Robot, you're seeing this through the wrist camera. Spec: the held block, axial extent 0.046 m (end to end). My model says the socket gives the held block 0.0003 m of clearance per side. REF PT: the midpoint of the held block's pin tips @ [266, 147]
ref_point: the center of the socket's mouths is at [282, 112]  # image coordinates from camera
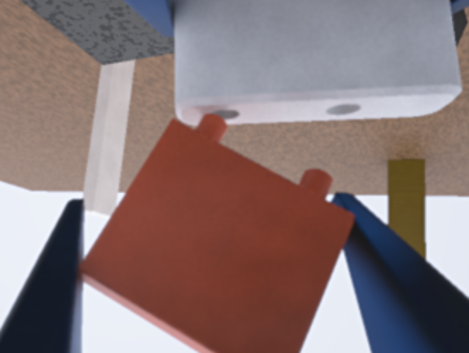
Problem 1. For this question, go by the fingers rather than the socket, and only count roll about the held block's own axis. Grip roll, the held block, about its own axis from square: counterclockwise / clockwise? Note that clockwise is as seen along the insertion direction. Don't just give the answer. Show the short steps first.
Across its leading end, its midline runs from [204, 114] to [332, 182]
Square in the fingers, that would run from [203, 117] to [334, 180]
So it's rolled about 4° clockwise
Answer: clockwise

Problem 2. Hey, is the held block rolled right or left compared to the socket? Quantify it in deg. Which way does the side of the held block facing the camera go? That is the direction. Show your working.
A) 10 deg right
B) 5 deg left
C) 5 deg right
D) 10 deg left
Across its leading end, its midline runs from [204, 114] to [332, 182]
Matched to the socket, that would run from [202, 121] to [337, 177]
So it's rolled about 10° right
Answer: A

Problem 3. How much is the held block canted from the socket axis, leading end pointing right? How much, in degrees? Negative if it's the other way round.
24

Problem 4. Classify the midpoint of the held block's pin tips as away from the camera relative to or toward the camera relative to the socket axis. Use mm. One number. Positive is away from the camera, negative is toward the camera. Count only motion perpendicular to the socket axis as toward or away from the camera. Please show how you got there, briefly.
Leading end at [266, 147], socket at [282, 112]
Gap along the axis ≈ 8.0 mm
Pushed straight in, it lands at [265, 114]
Its miss has a component of 0.7 px away from the camera
Scale that way ≈ 1.45 px/mm
Offset = 0.7 / 1.45 = 0.5 mm
Answer: 0.5

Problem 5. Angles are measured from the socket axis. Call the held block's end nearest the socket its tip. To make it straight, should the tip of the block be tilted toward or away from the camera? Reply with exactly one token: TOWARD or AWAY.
TOWARD

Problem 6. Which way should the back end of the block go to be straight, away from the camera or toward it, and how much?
Away from the camera, 21 degrees.

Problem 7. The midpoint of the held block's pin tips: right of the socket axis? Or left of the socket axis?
left

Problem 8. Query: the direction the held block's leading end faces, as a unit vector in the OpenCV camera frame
[0.51, -0.79, 0.34]

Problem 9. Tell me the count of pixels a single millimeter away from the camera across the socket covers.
1.5

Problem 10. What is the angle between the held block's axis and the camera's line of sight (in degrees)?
58 deg
